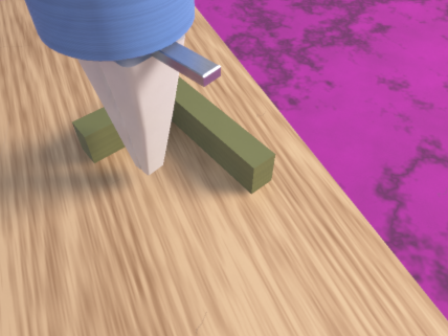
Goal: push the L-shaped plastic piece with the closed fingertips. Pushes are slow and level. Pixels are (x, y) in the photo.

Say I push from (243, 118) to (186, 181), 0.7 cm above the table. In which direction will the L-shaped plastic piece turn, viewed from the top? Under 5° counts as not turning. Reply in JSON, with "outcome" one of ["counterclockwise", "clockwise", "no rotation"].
{"outcome": "clockwise"}
